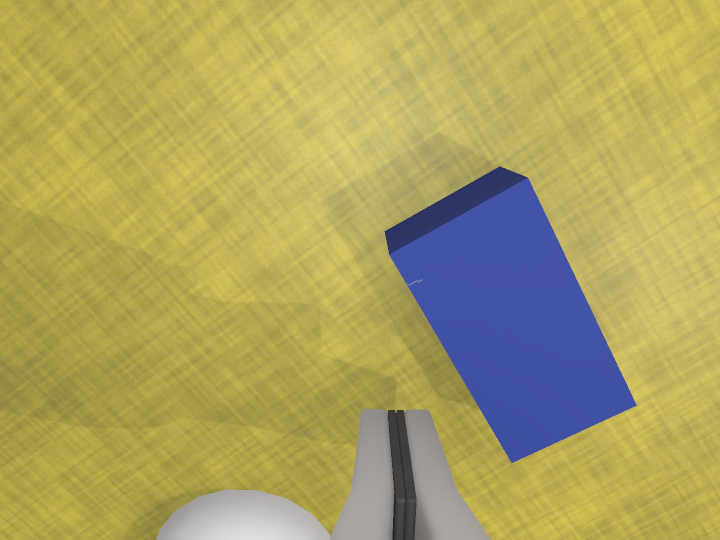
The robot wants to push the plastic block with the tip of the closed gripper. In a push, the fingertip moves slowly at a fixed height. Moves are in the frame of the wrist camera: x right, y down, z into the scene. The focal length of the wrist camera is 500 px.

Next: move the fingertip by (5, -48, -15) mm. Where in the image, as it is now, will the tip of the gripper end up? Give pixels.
(421, 262)

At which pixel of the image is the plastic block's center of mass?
(505, 314)

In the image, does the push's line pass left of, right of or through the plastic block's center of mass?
Left of it

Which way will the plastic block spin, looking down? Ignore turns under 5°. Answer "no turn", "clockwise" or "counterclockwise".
clockwise

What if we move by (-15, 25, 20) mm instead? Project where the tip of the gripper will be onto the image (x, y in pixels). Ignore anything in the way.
(339, 504)

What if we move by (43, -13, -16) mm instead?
(584, 412)

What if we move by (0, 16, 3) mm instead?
(393, 500)
